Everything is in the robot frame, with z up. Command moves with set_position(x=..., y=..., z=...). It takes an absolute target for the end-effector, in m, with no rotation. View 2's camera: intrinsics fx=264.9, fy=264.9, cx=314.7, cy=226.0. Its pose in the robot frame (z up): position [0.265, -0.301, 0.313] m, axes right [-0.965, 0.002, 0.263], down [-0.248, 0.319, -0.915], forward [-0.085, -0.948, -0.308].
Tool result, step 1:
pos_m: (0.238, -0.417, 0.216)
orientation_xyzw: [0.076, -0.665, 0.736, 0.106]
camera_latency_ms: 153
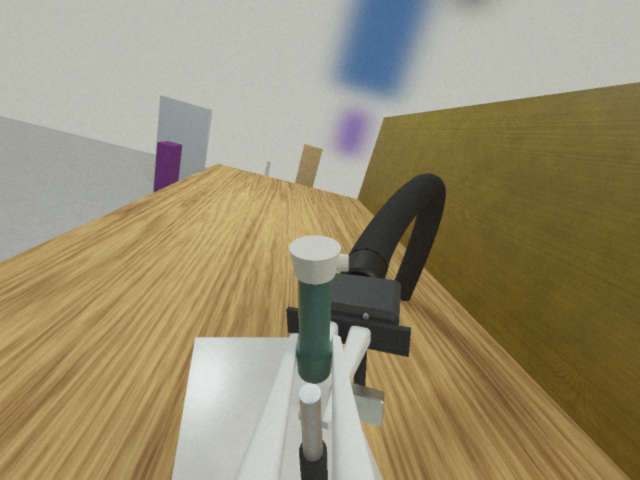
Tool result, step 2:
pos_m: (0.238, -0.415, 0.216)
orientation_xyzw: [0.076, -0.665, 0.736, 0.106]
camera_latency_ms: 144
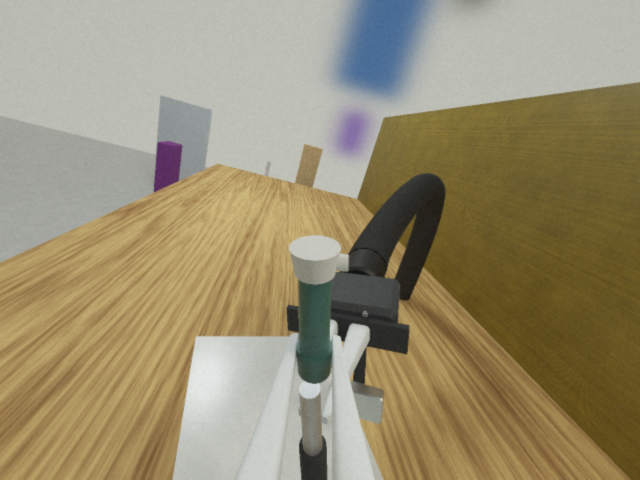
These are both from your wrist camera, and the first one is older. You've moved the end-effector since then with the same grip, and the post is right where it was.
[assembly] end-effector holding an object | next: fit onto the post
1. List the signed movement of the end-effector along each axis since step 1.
(0.000, 0.002, 0.000)
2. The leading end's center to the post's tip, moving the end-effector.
set_position(x=0.237, y=-0.415, z=0.202)
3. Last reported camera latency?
144 ms
